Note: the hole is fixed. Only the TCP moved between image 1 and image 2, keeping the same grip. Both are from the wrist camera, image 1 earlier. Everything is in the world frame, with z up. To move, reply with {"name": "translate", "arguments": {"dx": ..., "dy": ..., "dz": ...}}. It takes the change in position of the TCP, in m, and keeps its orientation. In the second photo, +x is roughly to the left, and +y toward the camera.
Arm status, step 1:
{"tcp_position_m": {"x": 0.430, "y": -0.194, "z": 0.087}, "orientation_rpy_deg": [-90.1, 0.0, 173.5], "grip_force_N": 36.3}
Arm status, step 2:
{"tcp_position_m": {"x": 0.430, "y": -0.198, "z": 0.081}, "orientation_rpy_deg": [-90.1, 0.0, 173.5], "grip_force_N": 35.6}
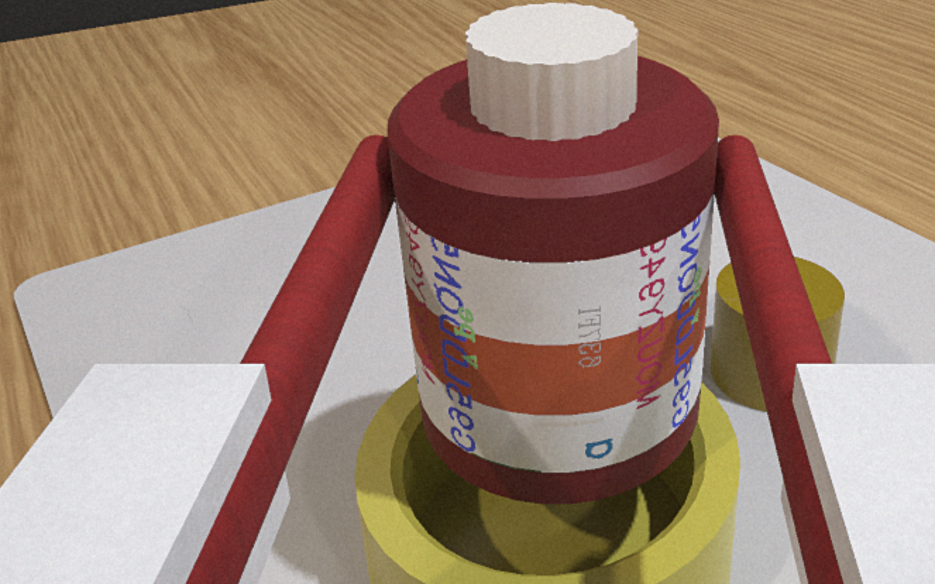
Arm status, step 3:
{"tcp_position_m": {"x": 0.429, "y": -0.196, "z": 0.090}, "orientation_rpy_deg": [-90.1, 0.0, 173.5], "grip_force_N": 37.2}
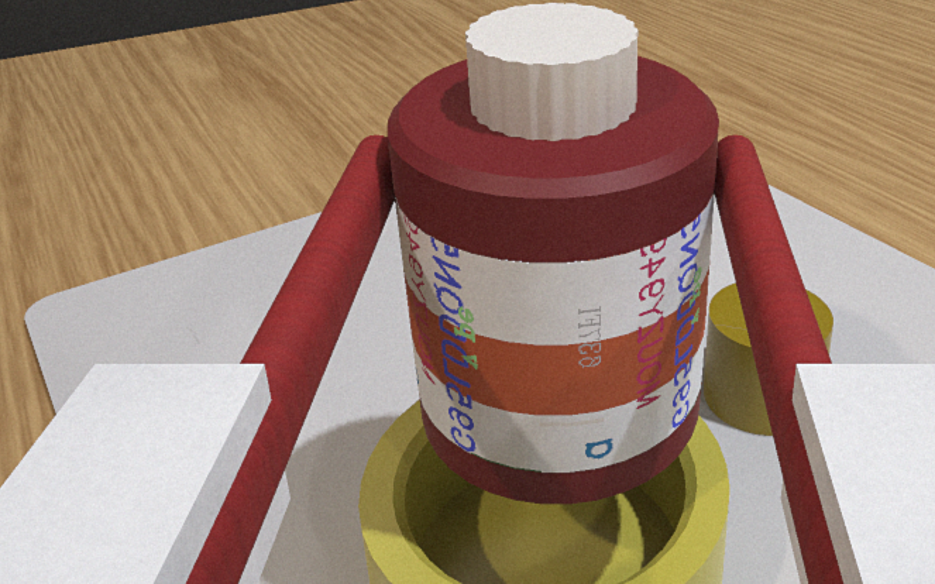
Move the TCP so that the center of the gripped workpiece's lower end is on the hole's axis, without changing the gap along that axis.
{"name": "translate", "arguments": {"dx": 0.004, "dy": 0.004, "dz": 0.000}}

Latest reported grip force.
37.2 N

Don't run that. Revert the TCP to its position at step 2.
{"name": "translate", "arguments": {"dx": 0.001, "dy": -0.002, "dz": -0.009}}
